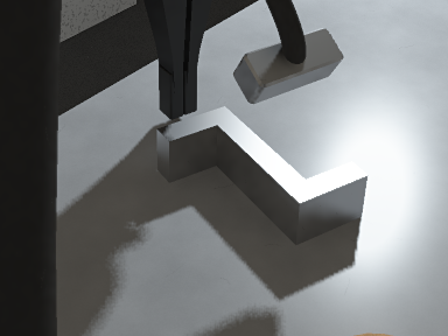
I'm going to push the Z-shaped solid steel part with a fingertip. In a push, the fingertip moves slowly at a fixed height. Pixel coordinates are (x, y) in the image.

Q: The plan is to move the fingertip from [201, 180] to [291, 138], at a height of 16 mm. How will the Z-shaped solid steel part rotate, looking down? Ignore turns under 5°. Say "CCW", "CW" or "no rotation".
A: CW
